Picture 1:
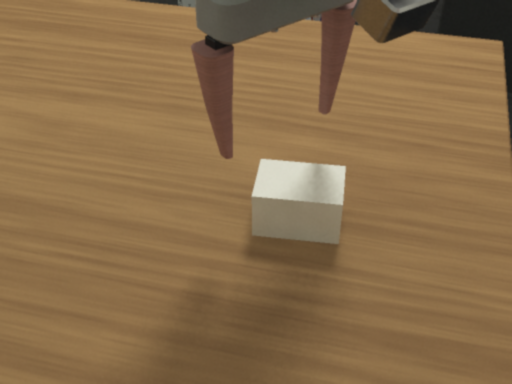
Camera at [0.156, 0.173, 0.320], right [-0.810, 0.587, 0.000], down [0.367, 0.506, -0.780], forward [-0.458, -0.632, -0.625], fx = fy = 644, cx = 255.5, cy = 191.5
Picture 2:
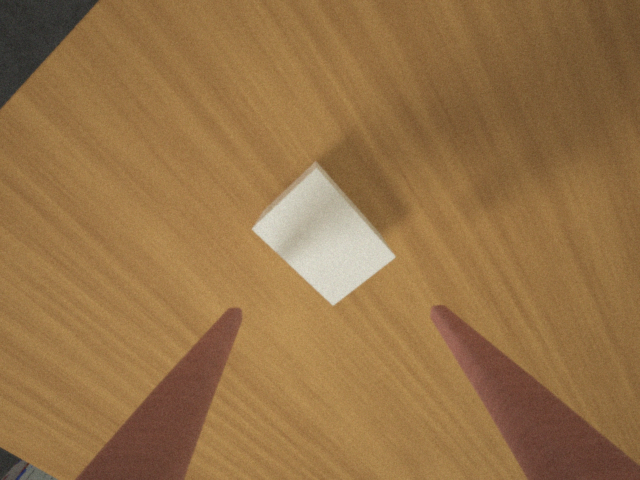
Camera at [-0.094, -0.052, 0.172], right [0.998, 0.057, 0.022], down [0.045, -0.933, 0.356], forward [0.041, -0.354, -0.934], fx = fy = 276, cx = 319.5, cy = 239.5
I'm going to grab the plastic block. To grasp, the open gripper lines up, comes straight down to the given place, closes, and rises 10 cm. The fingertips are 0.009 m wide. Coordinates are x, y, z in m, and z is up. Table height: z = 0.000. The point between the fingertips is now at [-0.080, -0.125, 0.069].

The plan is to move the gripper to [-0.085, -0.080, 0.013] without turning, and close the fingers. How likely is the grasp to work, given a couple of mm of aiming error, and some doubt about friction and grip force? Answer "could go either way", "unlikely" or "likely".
unlikely

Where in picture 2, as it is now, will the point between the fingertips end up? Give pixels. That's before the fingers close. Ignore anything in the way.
[325, 187]

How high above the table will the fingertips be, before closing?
0.013 m

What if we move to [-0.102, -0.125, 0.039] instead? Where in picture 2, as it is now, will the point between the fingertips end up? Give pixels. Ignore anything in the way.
[290, 278]

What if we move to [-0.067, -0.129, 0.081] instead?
[368, 339]

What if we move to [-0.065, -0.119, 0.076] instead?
[374, 311]

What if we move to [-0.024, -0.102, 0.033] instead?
[436, 240]

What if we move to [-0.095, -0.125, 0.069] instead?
[303, 311]

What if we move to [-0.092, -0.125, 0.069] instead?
[308, 312]

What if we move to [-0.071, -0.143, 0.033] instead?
[344, 302]
